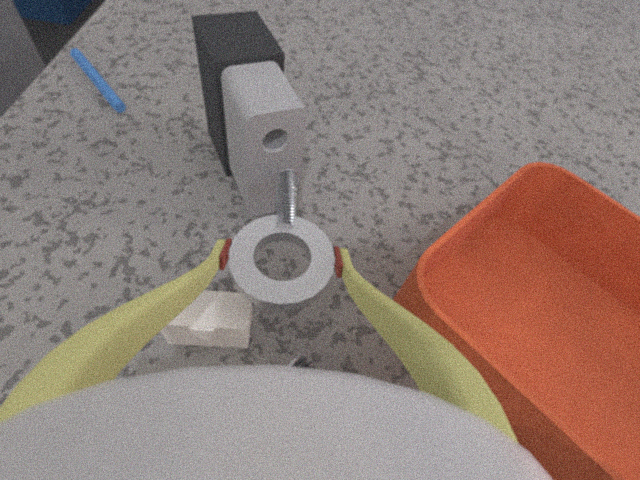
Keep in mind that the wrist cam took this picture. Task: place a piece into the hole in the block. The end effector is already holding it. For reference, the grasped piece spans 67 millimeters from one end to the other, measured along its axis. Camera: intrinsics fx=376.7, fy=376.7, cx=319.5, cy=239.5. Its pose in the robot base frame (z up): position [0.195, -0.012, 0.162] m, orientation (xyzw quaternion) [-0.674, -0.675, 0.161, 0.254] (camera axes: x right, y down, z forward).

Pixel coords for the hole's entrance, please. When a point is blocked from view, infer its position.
(275, 140)
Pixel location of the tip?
(288, 175)
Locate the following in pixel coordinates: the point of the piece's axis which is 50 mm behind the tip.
(281, 267)
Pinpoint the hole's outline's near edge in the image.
(271, 132)
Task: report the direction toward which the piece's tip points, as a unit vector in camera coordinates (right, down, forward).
[0.00, -0.81, 0.58]
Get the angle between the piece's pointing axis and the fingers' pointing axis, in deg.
32°
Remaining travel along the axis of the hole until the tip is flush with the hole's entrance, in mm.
4.5 mm
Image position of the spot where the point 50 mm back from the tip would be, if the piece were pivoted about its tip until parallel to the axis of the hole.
(333, 263)
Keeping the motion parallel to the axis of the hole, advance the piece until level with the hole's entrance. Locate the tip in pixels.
(285, 169)
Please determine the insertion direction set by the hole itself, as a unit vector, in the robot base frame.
[-0.93, -0.37, 0.00]
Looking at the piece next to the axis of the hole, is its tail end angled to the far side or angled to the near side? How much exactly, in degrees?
near side, 11°
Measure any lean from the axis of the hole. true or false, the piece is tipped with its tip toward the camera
false
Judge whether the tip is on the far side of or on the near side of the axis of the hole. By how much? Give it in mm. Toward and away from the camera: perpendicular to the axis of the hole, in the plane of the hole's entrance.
far side, 19.1 mm
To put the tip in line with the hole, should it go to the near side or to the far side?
near side
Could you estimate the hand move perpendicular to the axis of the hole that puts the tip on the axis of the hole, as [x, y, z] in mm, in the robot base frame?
[1.9, -4.8, 18.5]
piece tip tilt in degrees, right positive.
22
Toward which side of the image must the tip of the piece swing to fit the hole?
Left
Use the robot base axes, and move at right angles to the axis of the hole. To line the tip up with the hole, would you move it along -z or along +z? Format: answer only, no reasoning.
+z
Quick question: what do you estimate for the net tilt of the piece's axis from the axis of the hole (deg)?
24°
